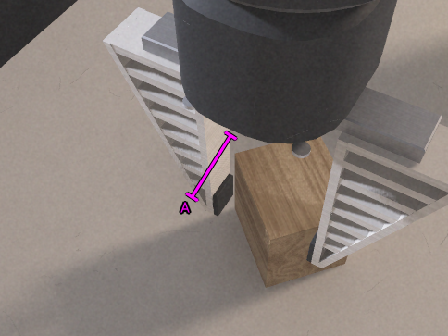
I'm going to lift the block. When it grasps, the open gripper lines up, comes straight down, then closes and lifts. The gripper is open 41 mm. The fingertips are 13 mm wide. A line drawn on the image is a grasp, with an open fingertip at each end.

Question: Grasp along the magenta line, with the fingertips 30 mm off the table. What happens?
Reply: The fingers miss it, and close on air.
